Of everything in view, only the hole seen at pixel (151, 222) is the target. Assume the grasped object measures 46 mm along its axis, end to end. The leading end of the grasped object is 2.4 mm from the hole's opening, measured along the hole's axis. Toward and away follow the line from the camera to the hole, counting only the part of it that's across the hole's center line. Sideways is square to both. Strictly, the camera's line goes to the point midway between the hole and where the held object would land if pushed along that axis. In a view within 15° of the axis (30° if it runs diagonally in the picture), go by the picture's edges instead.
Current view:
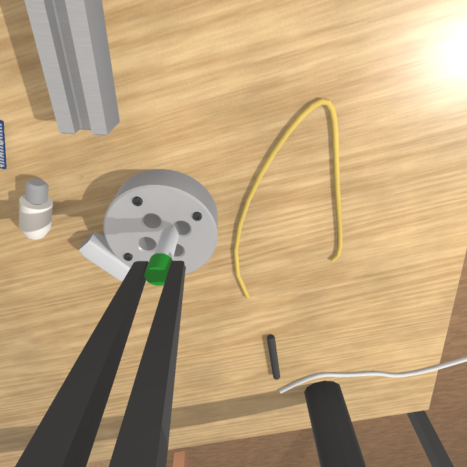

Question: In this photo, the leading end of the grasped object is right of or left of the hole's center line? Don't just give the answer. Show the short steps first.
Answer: Tip at x=172, y=226, hole at x=151, y=222
Gap along the axis ≈ 2.4 mm
Pushed straight in, it lands at x=173, y=224
Its miss has a component of 21.4 px right
Scale that way ≈ 1.64 px/mm
Offset = 21.4 / 1.64 = 13.0 mm
So: Right
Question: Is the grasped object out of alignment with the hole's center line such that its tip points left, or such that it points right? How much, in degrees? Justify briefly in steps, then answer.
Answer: Tip at x=172, y=226
30 mm back along its center line: x=163, y=256
If it were straight, that would be at x=165, y=257
The difference has a component of 2.7 px left
At about 1.89 px/mm, that's 2.7 / 1.89 = 1.4 mm
Its back end leans asin(1.4 / 30) = 3° that way, so its tip points right
So: Right, 3°
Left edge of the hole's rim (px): x=142, y=219
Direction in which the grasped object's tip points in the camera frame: [0.01, -0.57, 0.82]
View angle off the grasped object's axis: 35°
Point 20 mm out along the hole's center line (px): x=145, y=241
